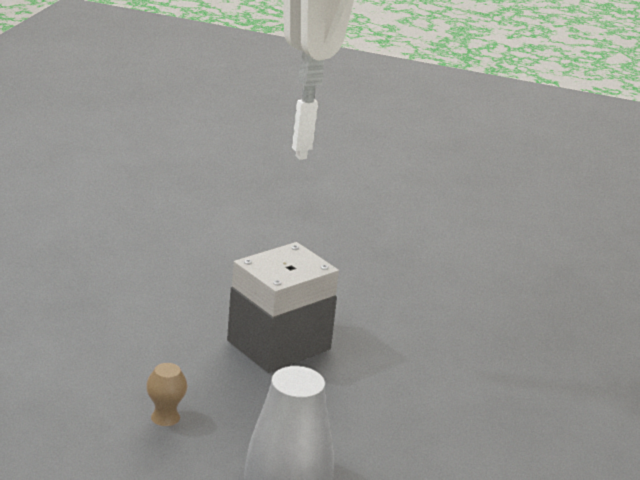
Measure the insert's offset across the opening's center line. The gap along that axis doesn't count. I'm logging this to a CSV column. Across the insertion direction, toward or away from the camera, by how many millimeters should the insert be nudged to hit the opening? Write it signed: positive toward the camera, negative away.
-2
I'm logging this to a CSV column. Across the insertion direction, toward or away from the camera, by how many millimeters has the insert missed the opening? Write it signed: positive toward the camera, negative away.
2
